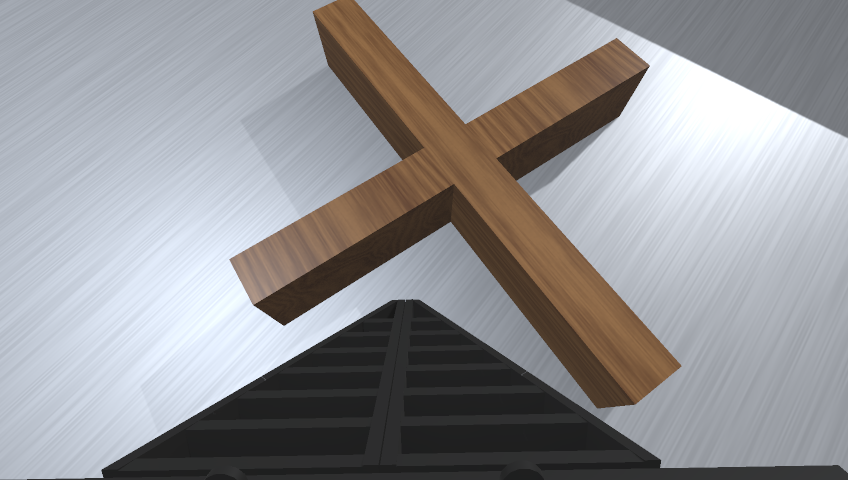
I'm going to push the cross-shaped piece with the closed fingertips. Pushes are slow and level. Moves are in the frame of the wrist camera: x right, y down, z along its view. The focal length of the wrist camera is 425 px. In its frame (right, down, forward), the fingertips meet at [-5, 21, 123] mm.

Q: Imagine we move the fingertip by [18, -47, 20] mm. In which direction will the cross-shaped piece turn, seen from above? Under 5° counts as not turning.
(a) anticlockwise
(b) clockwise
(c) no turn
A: c
